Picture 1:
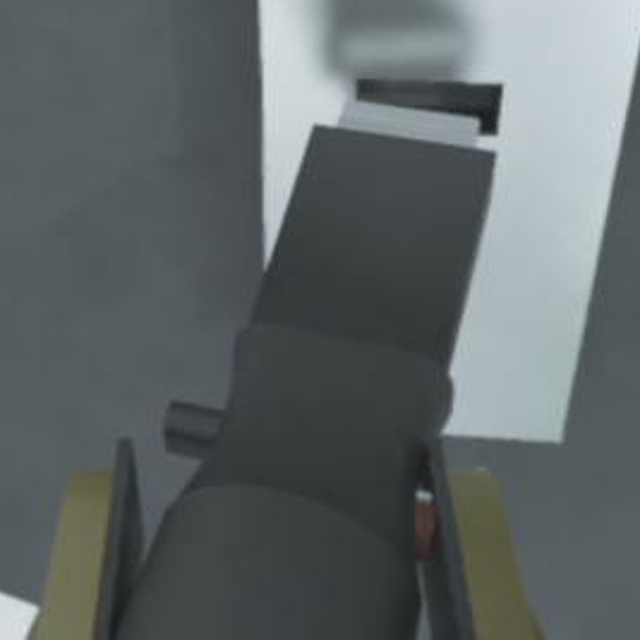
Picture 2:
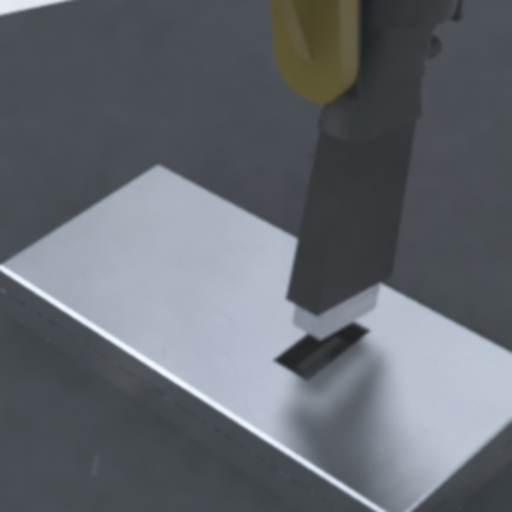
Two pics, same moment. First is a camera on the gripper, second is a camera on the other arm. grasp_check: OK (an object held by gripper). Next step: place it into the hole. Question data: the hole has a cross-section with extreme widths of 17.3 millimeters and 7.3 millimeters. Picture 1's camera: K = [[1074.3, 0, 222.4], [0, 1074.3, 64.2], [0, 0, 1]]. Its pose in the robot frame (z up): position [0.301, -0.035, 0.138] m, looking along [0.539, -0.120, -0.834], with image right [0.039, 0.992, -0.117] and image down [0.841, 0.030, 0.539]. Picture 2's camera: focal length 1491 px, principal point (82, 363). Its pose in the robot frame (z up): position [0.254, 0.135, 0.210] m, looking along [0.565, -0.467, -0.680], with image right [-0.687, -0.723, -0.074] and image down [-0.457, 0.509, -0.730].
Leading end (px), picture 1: (410, 129)
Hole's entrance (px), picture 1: (427, 107)
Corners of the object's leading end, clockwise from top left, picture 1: (349, 100), (476, 118), (472, 158), (347, 138)
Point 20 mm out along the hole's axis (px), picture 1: (435, 211)
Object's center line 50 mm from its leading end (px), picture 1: (314, 469)
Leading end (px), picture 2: (334, 317)
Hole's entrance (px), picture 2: (322, 345)
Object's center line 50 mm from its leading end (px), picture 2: (380, 59)
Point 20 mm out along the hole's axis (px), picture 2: (326, 260)
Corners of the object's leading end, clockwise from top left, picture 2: (294, 325), (347, 296), (373, 310), (319, 340)
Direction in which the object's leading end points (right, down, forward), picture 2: [-0.05, 0.82, 0.57]
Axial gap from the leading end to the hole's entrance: 6 mm
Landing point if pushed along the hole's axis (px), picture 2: (332, 340)
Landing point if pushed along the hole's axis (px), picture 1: (409, 103)
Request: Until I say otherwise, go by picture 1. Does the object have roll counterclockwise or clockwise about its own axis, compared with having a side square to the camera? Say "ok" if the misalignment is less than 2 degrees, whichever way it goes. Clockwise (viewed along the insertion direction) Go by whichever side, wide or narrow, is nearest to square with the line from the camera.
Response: Counterclockwise
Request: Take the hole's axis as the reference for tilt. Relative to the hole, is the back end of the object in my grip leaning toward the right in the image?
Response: No
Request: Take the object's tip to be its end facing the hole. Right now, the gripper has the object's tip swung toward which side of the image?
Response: Right
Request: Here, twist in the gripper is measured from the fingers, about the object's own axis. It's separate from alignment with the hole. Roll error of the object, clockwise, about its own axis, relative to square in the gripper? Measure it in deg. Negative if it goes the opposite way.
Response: -0.2
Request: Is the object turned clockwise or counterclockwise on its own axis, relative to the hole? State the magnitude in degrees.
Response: 0.0 degrees
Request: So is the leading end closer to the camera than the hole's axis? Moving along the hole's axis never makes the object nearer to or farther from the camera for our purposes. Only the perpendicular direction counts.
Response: Yes
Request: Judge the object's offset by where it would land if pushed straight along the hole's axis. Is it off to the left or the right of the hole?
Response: left
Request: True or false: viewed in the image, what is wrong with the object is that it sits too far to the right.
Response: False
